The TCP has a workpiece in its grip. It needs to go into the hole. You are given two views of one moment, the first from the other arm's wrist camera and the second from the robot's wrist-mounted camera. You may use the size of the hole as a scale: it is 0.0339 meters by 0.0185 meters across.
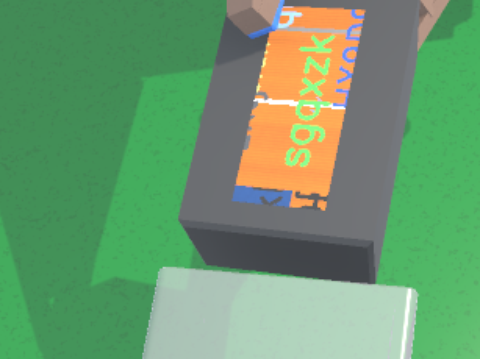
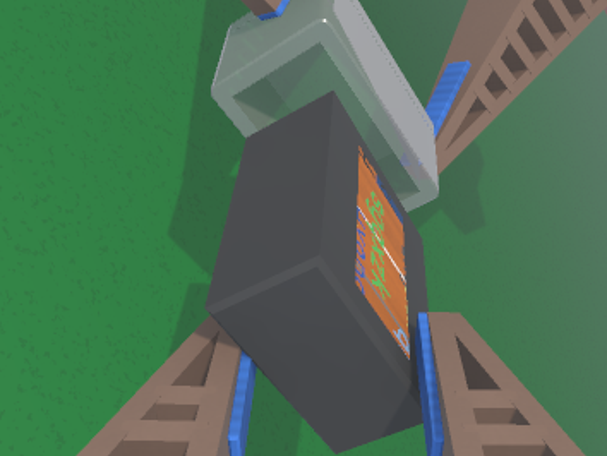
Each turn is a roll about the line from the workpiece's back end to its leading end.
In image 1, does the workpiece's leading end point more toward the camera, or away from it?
Toward
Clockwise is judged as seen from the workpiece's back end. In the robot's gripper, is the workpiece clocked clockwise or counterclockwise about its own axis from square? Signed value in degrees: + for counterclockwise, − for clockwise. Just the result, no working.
31
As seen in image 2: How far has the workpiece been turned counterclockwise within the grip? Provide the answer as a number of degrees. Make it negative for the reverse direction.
31
